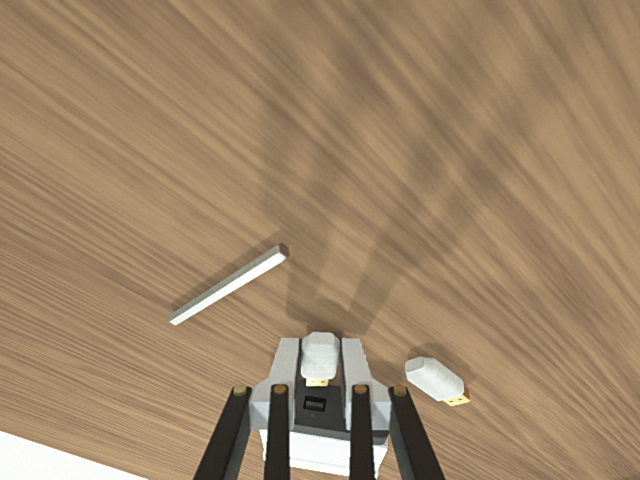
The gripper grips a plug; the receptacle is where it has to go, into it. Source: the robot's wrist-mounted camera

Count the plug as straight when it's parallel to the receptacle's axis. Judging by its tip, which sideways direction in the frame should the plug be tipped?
Right
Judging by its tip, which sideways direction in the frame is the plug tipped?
Left
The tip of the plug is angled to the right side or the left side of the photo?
It is angled to the left side.
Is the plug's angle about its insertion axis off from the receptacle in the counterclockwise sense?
Yes.
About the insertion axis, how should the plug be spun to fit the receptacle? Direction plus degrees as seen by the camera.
CW 8°
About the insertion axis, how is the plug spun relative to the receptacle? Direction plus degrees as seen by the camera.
CCW 8°
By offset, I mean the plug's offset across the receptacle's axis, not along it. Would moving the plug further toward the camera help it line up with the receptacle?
Yes
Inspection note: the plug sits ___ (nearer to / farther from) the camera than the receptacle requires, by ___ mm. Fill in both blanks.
Farther from, 4.4 mm
